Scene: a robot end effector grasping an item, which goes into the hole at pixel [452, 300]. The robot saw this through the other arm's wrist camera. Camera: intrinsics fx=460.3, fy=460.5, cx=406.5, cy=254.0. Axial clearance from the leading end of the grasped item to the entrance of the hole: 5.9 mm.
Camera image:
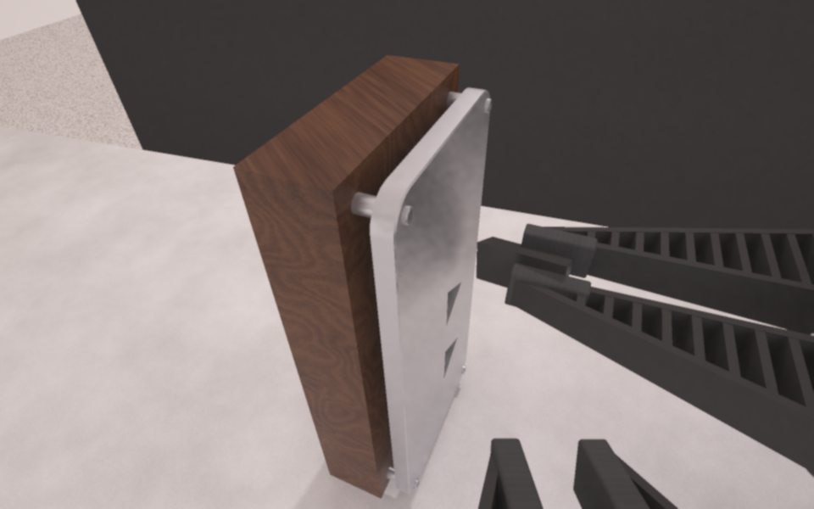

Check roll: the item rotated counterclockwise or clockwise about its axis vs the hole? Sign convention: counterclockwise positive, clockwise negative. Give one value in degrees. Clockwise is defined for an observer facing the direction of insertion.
1

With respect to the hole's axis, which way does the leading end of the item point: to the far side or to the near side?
far side

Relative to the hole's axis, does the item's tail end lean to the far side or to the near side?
near side
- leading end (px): (481, 252)
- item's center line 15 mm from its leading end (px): (522, 263)
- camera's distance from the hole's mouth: 16.9 cm
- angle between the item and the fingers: 9°
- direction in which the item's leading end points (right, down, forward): [-0.87, -0.27, 0.41]
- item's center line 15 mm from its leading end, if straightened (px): (523, 262)
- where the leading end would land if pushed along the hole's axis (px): (465, 248)
